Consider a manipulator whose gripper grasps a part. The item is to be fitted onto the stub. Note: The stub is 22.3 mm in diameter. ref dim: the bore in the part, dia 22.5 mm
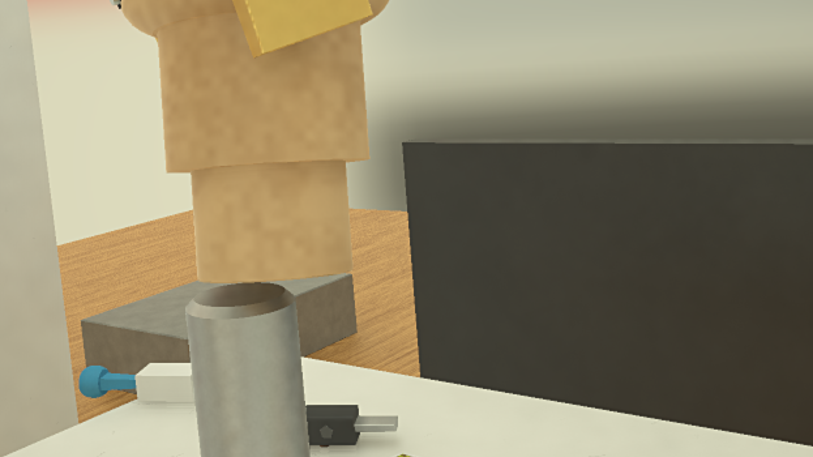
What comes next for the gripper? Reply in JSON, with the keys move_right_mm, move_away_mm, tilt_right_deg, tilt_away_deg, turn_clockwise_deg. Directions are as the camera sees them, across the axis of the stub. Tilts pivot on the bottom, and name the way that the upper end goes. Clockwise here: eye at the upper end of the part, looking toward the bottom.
{"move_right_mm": -7.6, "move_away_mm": -1.9, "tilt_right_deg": -2, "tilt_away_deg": -9, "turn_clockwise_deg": 0}
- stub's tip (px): (239, 294)
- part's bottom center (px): (275, 275)
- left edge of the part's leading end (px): (198, 280)
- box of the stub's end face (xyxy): [193, 282, 285, 307]
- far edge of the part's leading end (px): (273, 270)
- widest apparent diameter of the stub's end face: 92 px
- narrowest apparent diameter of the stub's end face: 23 px
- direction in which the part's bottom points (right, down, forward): [0.07, 1.00, -0.03]
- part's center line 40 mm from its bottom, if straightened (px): (256, 78)
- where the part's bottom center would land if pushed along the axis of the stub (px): (276, 287)
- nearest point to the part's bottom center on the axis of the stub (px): (238, 281)
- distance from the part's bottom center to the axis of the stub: 8 mm
